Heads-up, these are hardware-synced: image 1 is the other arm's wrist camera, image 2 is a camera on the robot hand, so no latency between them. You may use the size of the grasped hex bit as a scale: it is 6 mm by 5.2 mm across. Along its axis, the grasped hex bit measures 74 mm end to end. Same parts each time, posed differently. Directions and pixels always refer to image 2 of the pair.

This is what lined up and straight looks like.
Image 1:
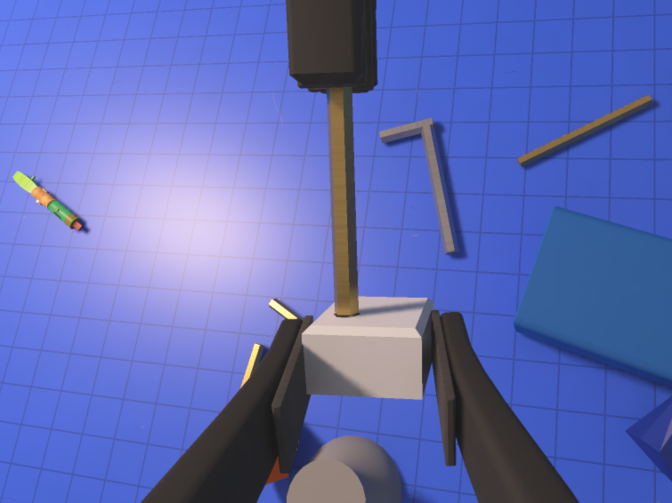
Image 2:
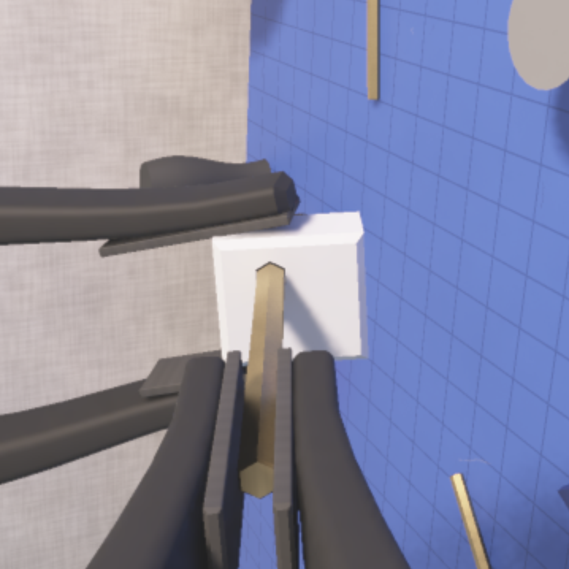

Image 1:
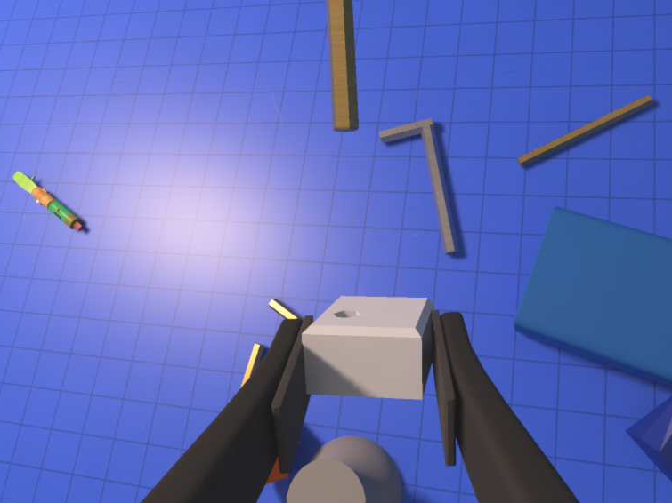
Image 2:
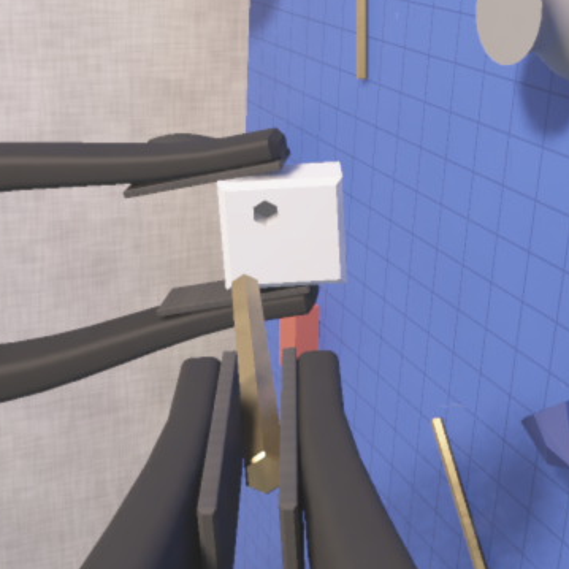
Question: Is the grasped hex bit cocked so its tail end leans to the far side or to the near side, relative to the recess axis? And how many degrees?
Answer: Near side, 3°

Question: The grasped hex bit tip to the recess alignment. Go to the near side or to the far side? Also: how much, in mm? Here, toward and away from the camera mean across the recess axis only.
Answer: Near side, 3 mm

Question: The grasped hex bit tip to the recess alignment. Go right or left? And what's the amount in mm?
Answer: Right, 3 mm

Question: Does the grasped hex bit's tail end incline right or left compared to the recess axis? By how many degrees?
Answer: Right, 4°

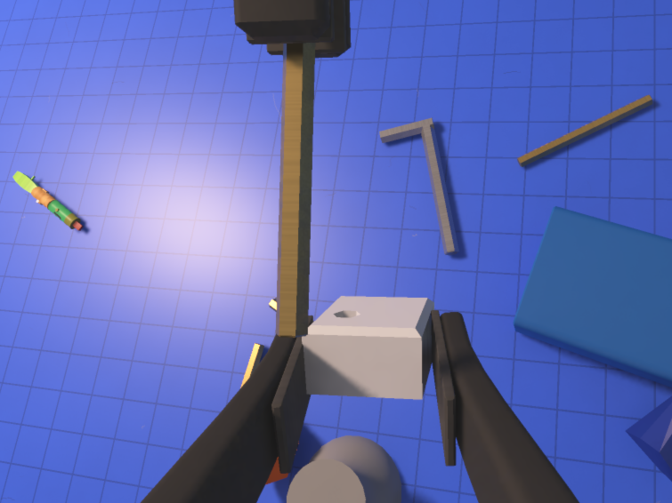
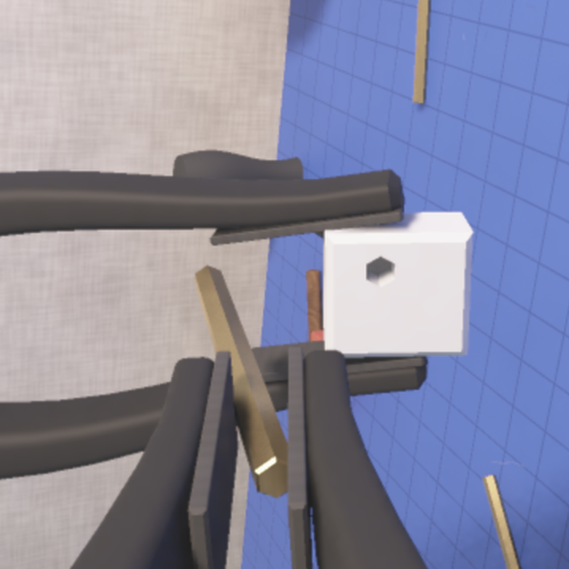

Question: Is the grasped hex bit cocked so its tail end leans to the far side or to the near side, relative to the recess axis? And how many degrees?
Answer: 0°

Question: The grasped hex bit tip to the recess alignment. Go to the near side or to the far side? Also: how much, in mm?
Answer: Far side, 1 mm

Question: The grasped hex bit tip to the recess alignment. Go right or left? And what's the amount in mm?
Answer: Right, 34 mm

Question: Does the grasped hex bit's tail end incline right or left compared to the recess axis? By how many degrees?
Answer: Right, 11°

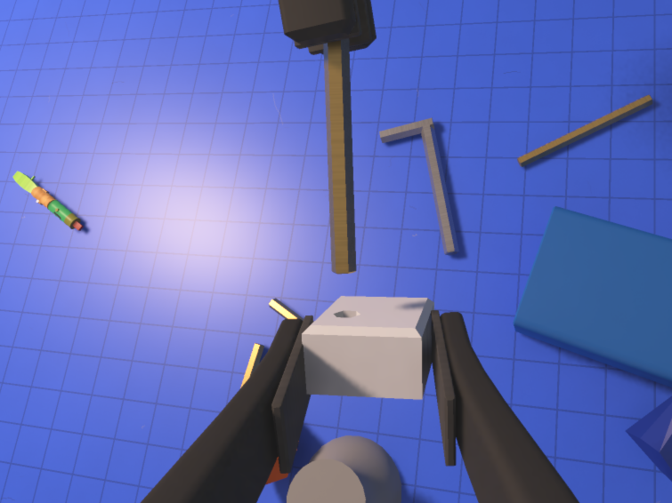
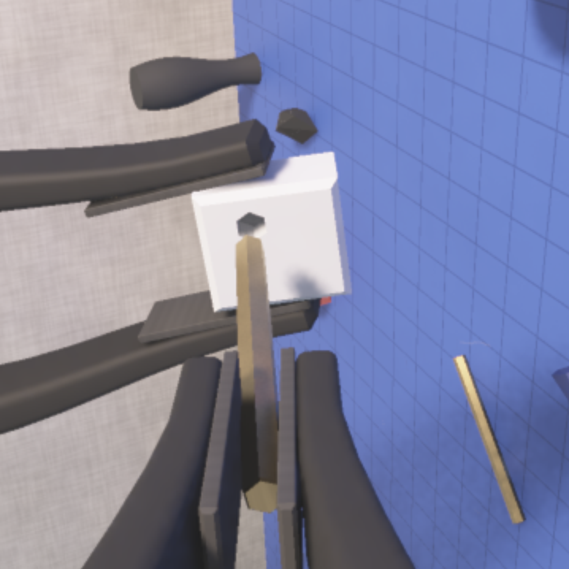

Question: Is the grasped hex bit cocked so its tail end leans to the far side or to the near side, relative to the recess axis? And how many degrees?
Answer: Near side, 1°

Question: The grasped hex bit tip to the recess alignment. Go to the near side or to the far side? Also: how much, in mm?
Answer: 0 mm

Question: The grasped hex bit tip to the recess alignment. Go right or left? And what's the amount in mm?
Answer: 0 mm

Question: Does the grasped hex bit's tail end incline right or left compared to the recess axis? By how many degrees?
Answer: Right, 3°

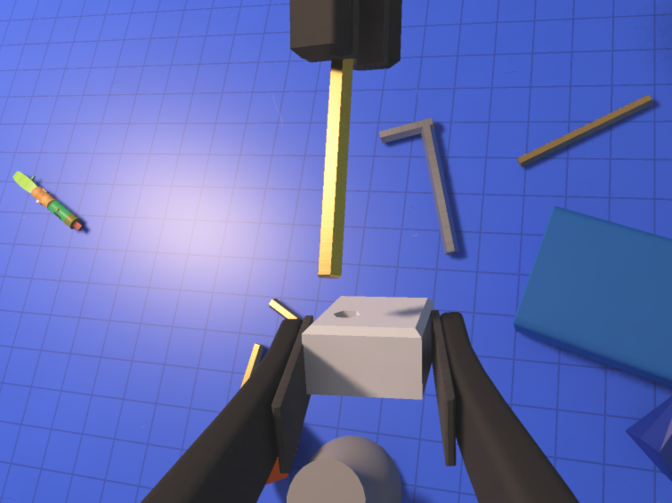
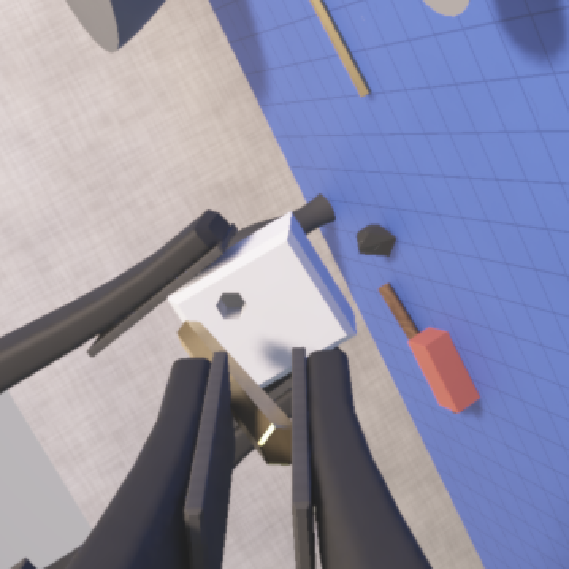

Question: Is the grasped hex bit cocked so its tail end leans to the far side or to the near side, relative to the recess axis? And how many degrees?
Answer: Near side, 14°

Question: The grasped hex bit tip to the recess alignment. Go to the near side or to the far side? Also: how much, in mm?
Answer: Near side, 4 mm

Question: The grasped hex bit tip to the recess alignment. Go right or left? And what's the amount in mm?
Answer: Right, 6 mm

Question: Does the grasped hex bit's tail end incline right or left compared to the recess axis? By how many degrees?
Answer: Right, 12°
